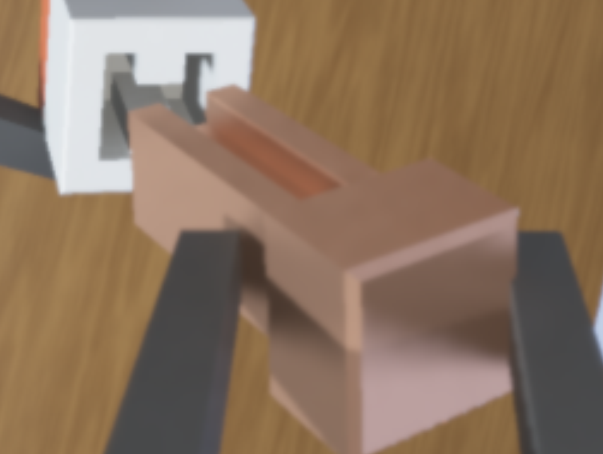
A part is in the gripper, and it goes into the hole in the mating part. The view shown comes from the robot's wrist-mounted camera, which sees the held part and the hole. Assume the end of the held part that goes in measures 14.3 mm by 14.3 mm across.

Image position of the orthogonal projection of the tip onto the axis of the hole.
(176, 146)

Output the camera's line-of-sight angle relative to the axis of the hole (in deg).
25°

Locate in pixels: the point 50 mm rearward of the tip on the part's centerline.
(439, 337)

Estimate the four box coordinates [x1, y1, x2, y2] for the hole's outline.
[98, 52, 218, 160]

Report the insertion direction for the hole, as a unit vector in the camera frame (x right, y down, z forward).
[-0.30, -0.26, 0.92]

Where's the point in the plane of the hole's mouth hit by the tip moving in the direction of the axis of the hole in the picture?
(166, 112)

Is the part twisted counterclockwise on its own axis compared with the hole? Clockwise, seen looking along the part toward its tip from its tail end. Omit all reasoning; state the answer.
yes

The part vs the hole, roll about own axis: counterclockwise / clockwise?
counterclockwise

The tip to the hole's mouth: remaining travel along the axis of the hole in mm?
12.5 mm

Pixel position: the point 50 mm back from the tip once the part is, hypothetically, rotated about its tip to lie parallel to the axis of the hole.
(290, 382)

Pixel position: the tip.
(185, 152)

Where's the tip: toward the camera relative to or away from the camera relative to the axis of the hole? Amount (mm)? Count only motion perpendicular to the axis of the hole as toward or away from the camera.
away, 1.2 mm

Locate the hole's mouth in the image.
(158, 106)

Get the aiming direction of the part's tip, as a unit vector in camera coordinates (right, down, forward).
[-0.58, -0.22, 0.79]

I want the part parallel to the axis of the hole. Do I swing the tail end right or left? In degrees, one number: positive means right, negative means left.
-17

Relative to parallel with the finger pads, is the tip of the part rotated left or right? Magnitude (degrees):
left, 35°
